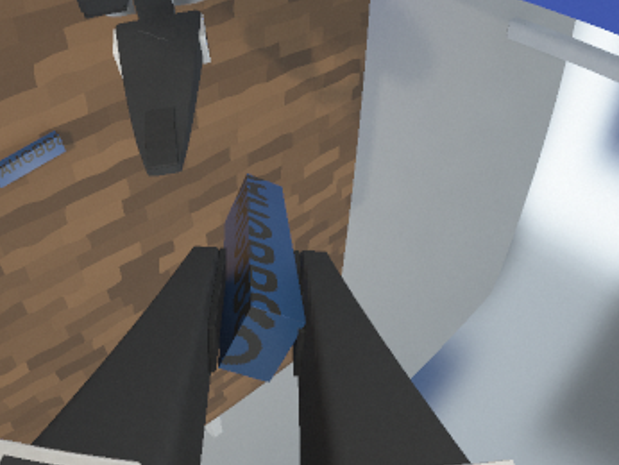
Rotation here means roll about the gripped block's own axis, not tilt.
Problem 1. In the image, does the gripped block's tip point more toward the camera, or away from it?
away

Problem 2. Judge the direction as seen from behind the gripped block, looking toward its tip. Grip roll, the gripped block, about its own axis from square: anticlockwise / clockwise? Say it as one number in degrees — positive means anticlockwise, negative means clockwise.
-21

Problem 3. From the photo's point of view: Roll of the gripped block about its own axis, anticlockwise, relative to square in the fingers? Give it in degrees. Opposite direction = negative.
-21
